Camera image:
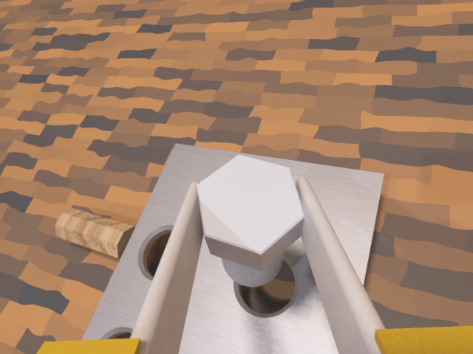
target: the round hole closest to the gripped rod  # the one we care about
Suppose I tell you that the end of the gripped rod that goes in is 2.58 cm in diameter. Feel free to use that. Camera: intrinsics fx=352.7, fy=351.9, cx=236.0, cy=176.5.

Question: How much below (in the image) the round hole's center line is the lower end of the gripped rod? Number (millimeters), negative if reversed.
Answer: -5
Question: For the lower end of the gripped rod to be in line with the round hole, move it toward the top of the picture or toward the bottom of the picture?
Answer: down
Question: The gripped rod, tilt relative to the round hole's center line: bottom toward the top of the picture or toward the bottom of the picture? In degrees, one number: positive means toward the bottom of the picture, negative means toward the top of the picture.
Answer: 0.9
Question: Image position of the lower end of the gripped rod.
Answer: (252, 255)
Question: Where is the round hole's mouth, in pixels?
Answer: (265, 282)
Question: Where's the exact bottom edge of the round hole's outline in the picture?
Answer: (266, 313)
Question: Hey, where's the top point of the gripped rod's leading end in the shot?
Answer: (251, 227)
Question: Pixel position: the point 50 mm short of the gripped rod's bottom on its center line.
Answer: (249, 202)
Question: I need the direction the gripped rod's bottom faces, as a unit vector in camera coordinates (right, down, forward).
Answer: [0.05, 0.52, 0.85]
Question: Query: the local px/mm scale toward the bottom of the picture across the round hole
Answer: 2.1
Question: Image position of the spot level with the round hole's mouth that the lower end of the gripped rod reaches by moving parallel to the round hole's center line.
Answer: (264, 271)
